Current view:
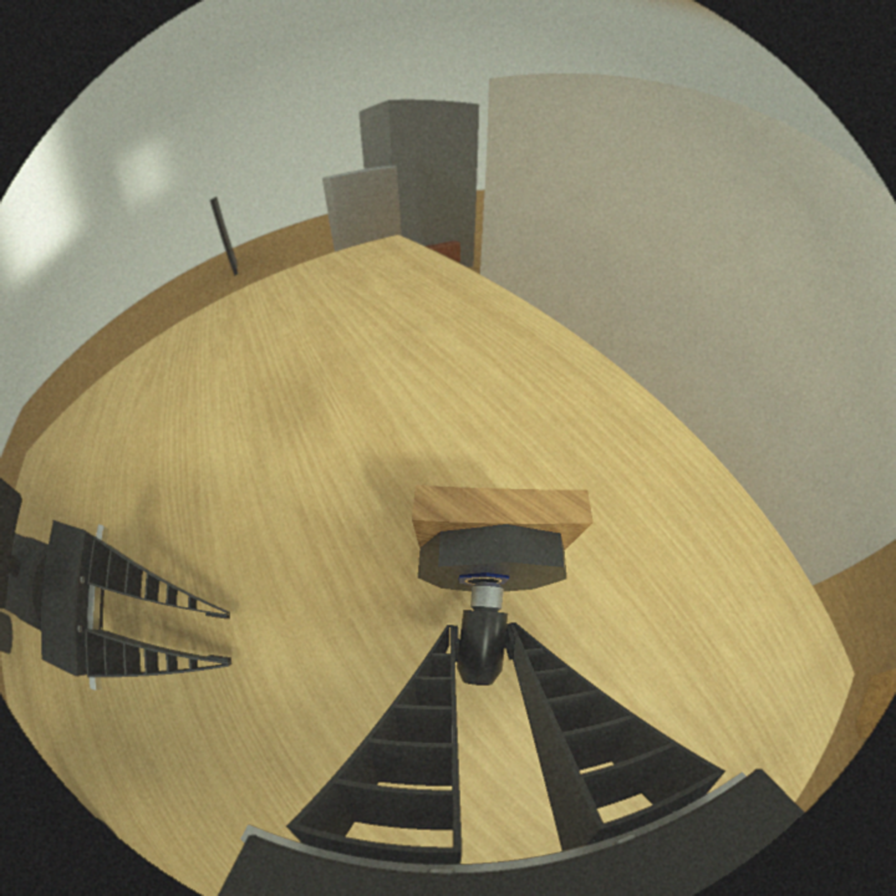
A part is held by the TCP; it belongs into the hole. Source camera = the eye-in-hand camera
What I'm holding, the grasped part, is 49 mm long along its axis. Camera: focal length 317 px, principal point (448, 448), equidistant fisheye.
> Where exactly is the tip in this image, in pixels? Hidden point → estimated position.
(488, 583)
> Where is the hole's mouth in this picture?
(483, 581)
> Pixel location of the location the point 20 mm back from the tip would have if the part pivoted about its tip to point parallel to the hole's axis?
(487, 624)
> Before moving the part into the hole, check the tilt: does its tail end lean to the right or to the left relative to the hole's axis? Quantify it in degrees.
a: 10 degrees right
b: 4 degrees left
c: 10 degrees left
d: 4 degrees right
b
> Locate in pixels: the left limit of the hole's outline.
(467, 581)
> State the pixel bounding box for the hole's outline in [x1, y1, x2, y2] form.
[467, 578, 499, 584]
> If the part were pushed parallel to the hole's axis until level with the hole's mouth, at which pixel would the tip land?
(488, 580)
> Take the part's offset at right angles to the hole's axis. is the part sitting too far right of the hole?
yes
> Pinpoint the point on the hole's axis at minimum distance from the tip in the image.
(483, 584)
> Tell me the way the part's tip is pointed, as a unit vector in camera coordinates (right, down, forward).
[0.12, -0.84, 0.52]
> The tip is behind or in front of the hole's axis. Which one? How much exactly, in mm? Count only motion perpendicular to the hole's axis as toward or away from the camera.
Unclear from this view: somewhere between 5.0 mm in front and 9.0 mm behind. A closer look or another angle would help.
